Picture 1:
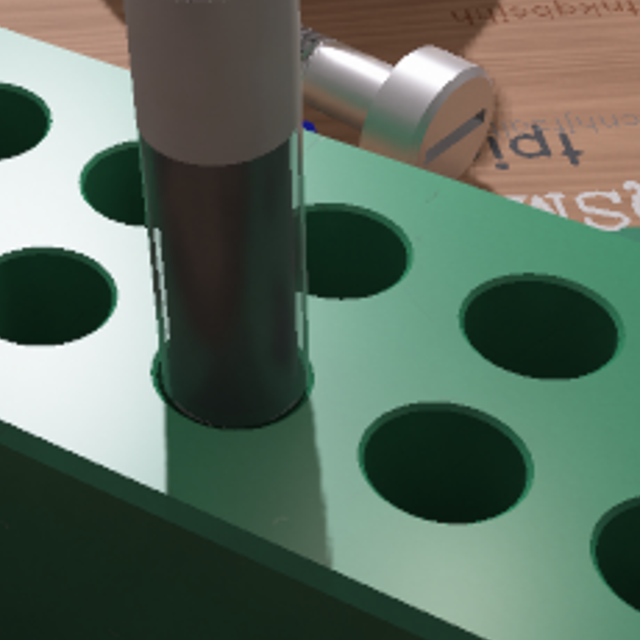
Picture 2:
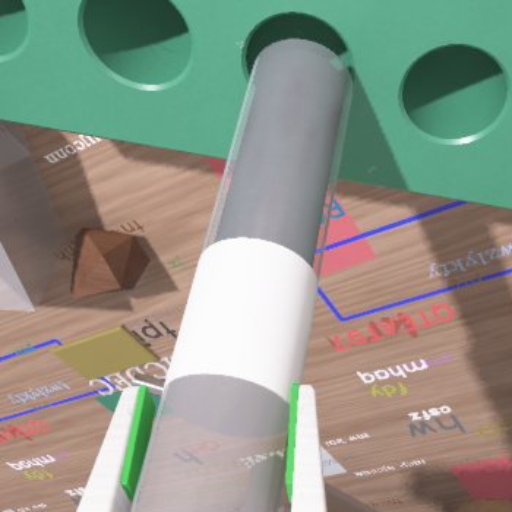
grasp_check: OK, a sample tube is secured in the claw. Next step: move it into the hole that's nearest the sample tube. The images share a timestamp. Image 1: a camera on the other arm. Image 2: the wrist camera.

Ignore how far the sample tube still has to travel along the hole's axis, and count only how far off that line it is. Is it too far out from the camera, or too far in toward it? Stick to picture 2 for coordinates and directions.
Too far out from the camera, 1.2 mm.
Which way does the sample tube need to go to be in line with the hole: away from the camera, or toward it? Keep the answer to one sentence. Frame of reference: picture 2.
It needs to go toward the camera.
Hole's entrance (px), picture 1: (231, 373)
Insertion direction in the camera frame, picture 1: [0.08, 0.77, 0.63]
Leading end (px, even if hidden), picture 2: (303, 80)
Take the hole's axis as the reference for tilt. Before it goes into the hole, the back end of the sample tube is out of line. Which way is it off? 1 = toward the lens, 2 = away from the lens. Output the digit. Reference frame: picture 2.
2
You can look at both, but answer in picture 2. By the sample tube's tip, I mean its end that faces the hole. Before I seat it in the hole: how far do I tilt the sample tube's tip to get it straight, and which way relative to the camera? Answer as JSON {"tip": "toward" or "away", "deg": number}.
{"tip": "away", "deg": 7}
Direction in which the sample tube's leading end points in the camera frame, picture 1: [0.18, 0.71, 0.68]
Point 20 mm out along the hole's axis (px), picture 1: (238, 243)
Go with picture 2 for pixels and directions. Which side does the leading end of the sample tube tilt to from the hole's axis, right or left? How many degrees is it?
1° right
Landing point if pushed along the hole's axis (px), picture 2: (304, 76)
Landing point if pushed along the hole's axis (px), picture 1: (235, 383)
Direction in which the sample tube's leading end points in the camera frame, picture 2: [0.12, -0.87, 0.48]
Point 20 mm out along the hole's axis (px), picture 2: (282, 142)
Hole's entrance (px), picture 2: (298, 68)
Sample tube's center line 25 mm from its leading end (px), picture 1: (225, 224)
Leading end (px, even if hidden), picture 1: (235, 377)
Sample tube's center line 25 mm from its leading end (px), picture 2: (278, 190)
